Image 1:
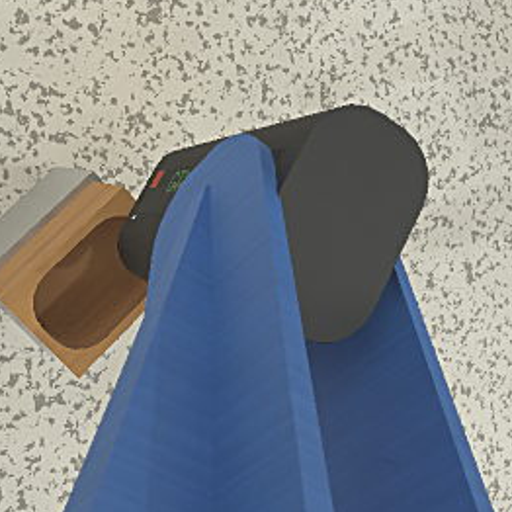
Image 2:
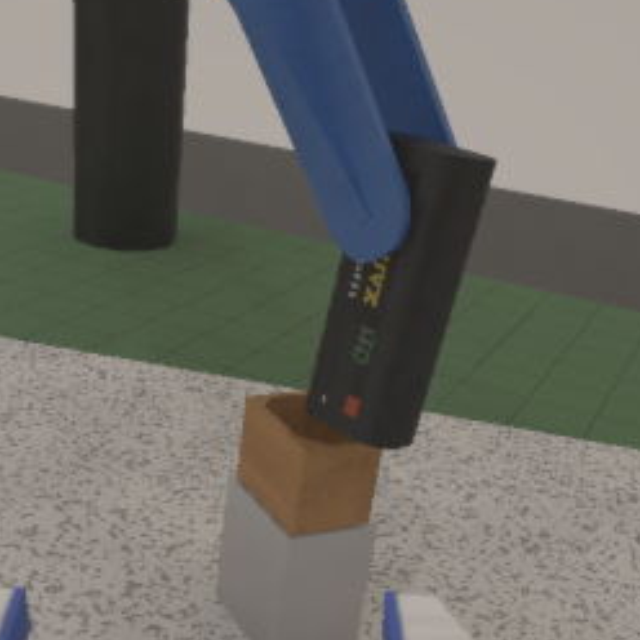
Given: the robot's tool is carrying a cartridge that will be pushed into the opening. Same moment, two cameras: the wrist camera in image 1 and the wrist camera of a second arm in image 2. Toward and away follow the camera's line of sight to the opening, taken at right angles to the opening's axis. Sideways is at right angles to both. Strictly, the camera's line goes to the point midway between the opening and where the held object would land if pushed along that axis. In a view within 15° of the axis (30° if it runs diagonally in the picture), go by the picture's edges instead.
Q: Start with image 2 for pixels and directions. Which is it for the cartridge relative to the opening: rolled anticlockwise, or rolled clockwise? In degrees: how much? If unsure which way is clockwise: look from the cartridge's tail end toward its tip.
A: Anticlockwise, 17°

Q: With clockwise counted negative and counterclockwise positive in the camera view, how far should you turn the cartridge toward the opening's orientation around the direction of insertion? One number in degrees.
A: -17°

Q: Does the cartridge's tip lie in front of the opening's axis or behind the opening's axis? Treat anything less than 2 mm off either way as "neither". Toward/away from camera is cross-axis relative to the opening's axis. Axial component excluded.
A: In front

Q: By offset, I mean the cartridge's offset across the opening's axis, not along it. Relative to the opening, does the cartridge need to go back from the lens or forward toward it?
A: Back from the lens, 15.7 mm.

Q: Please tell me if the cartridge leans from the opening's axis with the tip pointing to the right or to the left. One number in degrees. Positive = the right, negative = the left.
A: -5

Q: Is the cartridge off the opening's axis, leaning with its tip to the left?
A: Yes

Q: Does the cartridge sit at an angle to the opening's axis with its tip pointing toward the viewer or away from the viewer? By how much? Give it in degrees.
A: Toward, 3°
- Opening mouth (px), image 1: (101, 282)
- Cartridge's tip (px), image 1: (175, 217)
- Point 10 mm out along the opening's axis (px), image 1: (115, 290)
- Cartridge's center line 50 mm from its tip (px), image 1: (280, 220)
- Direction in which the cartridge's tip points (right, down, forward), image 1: [-0.32, 0.03, 0.95]
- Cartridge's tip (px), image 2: (357, 424)
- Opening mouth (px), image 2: (312, 417)
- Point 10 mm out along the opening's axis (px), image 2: (317, 382)
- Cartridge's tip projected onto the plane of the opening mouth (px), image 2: (353, 449)
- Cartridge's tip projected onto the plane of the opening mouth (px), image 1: (164, 214)

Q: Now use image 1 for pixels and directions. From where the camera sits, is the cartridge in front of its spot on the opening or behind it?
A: behind

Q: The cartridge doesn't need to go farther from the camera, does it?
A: No, it doesn't.
